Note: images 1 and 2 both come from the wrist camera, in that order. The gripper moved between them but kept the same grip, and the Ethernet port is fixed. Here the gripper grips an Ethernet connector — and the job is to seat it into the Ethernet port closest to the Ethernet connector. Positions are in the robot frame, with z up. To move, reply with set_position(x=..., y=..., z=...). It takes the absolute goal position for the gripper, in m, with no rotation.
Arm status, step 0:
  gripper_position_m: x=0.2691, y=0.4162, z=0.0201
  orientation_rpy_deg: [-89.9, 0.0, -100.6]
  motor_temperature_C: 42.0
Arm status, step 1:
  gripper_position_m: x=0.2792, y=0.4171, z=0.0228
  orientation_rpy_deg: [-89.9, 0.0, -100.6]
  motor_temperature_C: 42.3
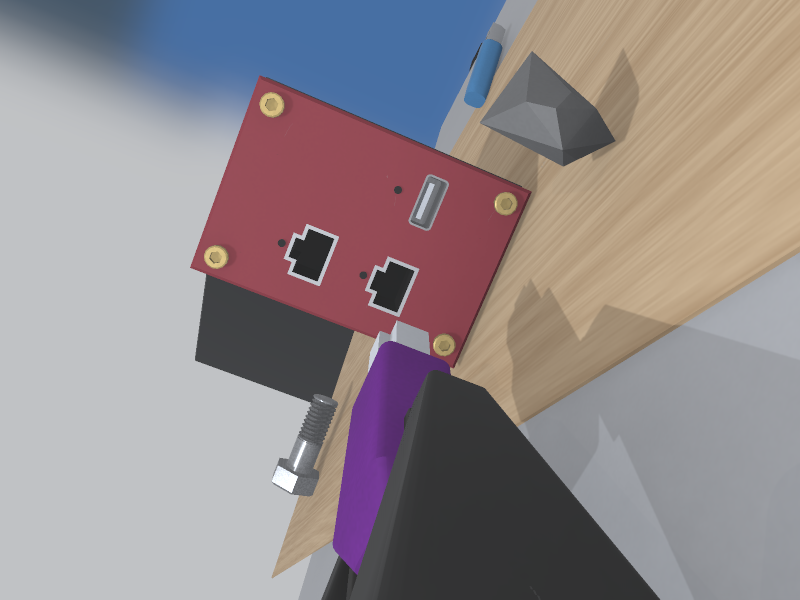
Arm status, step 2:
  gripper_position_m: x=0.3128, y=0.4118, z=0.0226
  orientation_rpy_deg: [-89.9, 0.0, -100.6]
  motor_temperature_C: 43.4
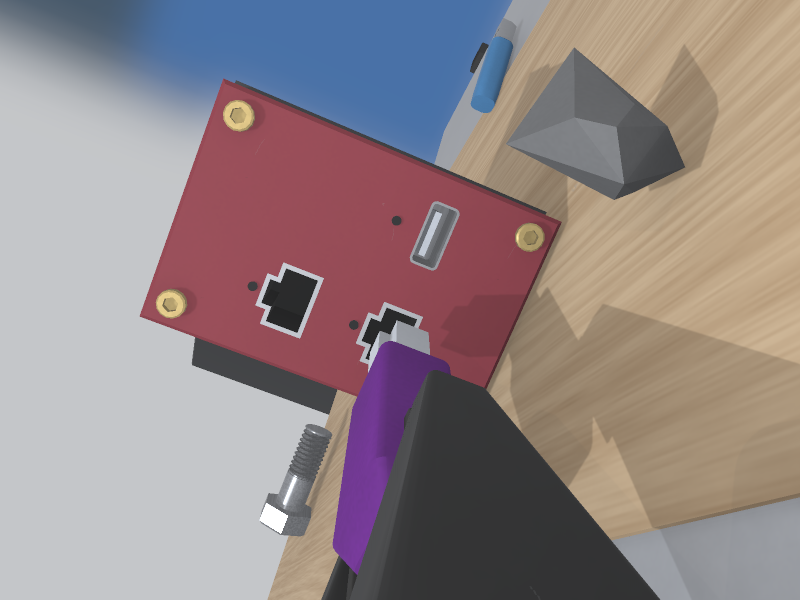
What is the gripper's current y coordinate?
0.4118
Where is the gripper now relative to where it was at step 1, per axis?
x=0.0336, y=-0.0053, z=-0.0002
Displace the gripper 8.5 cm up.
set_position(x=0.3128, y=0.4118, z=0.1076)
